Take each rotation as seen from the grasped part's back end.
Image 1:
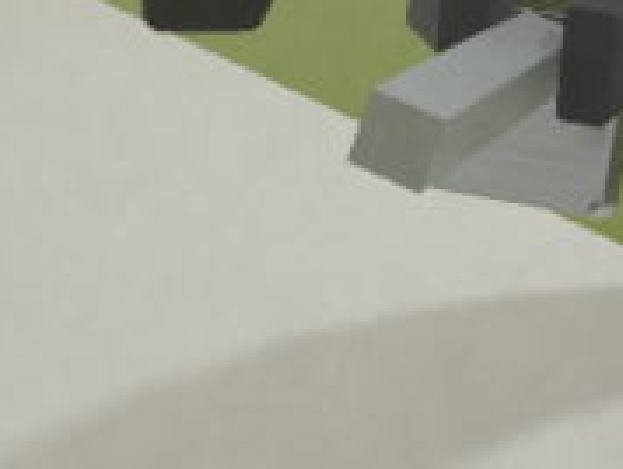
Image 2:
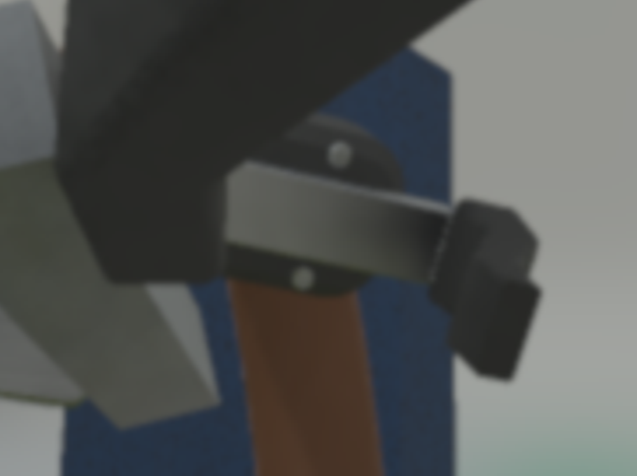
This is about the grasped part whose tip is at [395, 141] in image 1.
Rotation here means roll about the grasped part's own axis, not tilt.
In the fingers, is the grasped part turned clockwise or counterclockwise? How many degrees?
14° counterclockwise
